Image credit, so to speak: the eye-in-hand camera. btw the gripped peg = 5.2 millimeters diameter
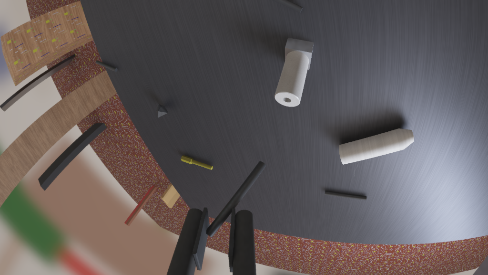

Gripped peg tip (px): [262, 163]
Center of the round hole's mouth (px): [287, 100]
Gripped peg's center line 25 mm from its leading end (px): [239, 195]
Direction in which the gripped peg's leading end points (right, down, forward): [0.58, -0.69, 0.43]
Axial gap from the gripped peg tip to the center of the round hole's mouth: 43.8 mm
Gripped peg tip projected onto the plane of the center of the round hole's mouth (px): [280, 105]
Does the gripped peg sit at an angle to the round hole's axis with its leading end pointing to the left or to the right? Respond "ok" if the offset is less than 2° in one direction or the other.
Right
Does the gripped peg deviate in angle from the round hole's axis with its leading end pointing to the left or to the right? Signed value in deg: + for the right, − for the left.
17
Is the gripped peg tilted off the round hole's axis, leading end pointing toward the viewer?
No
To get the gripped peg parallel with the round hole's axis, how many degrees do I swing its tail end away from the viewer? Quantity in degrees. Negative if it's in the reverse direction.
13
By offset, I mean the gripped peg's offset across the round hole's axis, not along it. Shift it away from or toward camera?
Toward
